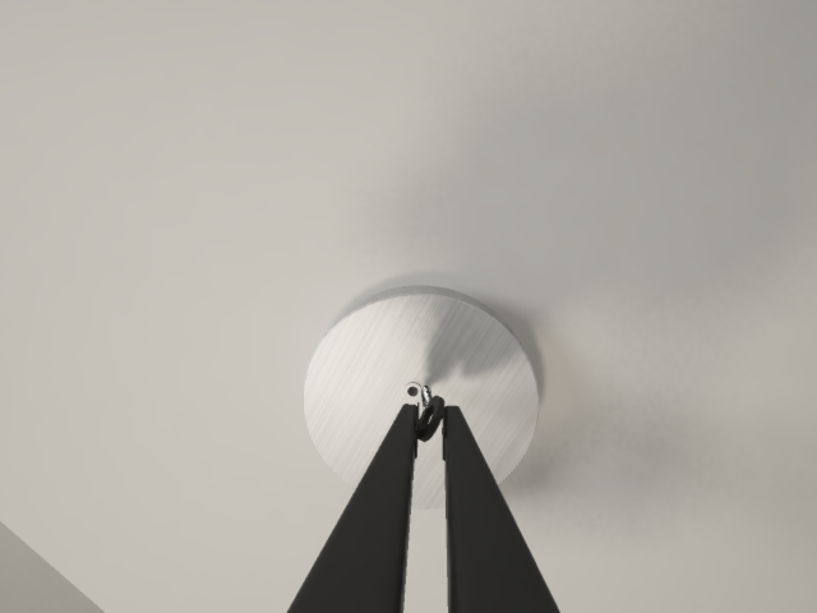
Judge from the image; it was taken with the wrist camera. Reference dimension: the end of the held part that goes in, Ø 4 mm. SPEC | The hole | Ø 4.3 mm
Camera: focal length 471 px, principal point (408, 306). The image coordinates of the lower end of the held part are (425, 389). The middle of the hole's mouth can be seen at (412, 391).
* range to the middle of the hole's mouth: 18.5 cm
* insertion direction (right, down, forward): [0.06, -0.26, 0.96]
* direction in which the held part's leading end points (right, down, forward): [-0.04, -0.26, 0.97]
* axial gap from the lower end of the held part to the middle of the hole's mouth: 2 mm
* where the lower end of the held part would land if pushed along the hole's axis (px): (425, 386)
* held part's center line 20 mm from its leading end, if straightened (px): (424, 415)
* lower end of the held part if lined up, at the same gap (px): (412, 394)

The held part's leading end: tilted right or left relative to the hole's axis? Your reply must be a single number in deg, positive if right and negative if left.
-5

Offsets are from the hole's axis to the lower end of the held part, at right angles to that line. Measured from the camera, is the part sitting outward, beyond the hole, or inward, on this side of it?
Inward

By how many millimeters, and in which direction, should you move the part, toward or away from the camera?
2 mm away from the camera

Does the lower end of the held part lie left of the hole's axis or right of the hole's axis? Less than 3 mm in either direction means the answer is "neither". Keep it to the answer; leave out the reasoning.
right

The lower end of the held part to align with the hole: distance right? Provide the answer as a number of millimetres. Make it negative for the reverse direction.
-5
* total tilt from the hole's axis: 6 degrees
